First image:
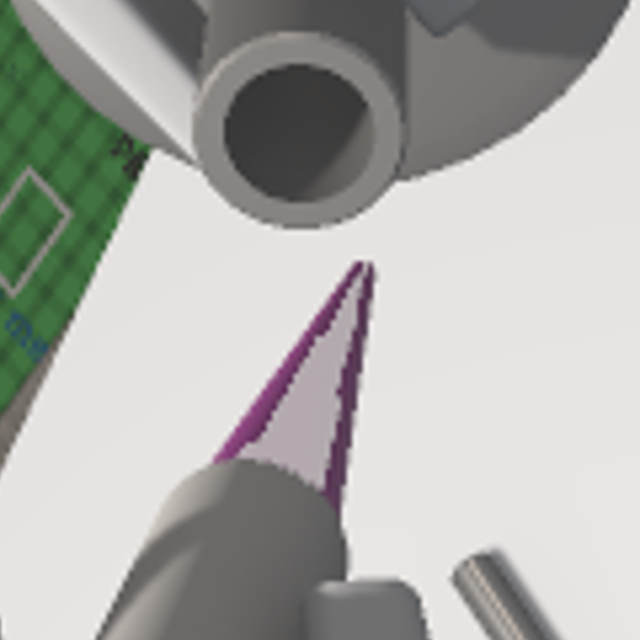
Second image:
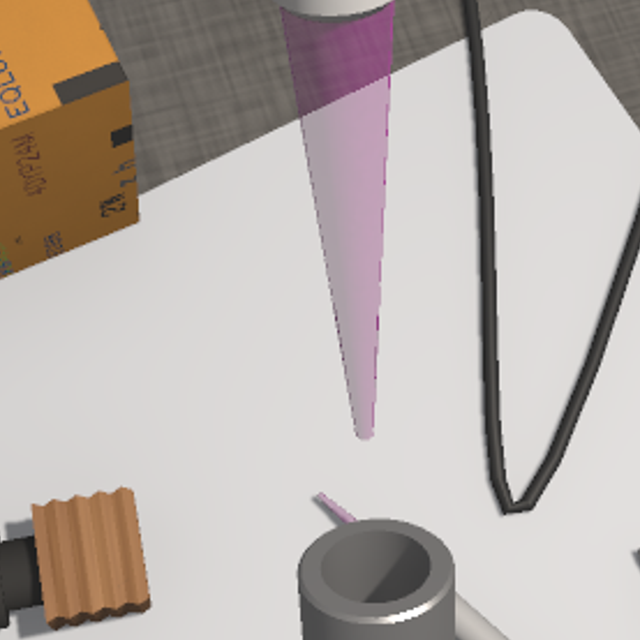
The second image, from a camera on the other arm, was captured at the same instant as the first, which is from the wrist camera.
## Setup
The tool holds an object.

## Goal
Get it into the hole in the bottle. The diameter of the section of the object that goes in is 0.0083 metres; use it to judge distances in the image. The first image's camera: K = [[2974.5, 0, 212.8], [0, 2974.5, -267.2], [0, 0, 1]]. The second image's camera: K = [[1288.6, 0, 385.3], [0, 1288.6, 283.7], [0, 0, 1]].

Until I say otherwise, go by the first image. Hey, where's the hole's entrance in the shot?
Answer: (299, 134)
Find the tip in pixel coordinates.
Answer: (363, 272)
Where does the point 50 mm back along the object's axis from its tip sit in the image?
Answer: (236, 587)
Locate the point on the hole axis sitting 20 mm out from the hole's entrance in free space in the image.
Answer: (289, 272)
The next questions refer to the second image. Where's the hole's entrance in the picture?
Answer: (375, 565)
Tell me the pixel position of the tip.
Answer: (364, 433)
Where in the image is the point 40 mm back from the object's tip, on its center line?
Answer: (340, 57)
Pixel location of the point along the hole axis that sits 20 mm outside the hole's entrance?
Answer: (367, 383)
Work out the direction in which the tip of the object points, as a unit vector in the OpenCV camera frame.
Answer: [0.03, 0.77, 0.64]
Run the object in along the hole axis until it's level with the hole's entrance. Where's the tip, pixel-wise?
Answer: (368, 520)
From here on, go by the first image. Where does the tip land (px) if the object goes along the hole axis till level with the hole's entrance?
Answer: (364, 202)
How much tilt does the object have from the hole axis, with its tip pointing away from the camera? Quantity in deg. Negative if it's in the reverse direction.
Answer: +9
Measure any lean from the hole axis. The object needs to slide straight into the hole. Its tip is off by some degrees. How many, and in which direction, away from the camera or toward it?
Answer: 9 degrees, away from the camera.
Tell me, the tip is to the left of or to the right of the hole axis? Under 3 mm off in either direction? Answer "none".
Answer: Right
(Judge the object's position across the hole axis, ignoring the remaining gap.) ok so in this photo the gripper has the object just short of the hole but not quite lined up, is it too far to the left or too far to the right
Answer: too far to the right
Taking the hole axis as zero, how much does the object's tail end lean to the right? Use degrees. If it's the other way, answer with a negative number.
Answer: -7
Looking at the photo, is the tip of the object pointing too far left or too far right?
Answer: It's pointing too far right.
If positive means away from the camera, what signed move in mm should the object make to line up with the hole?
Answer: -5 mm
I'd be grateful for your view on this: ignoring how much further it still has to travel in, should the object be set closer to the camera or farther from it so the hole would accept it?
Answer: closer
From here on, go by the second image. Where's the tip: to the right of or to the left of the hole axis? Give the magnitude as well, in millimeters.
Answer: 0 mm
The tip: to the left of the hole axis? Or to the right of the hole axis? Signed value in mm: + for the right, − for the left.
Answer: 0
